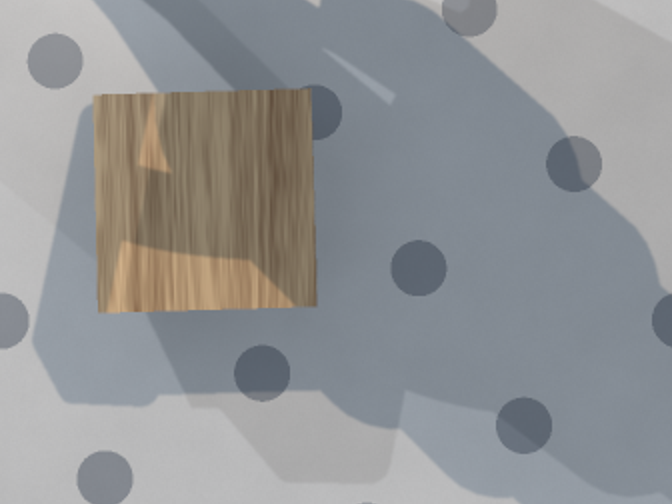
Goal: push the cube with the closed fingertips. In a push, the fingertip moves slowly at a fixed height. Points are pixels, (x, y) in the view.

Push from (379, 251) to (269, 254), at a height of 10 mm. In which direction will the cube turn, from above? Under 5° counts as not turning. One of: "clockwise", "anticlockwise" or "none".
clockwise
